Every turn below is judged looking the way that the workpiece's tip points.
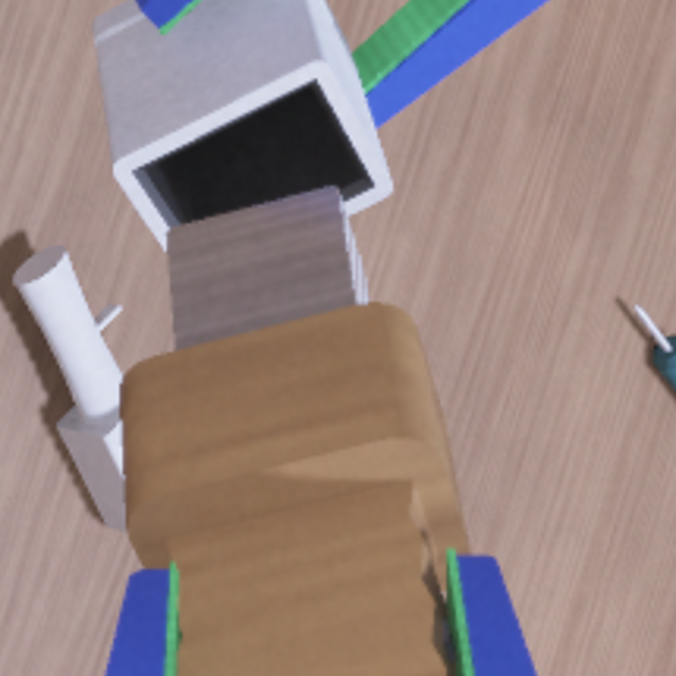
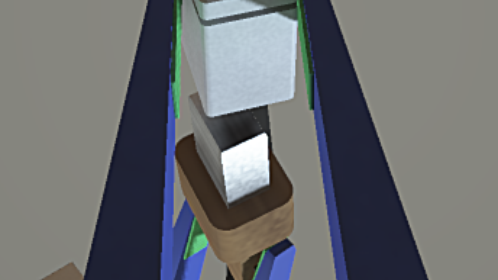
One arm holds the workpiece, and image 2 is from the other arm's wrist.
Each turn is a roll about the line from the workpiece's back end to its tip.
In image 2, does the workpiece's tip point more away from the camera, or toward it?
toward
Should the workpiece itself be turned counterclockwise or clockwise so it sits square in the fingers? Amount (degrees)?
13 degrees clockwise
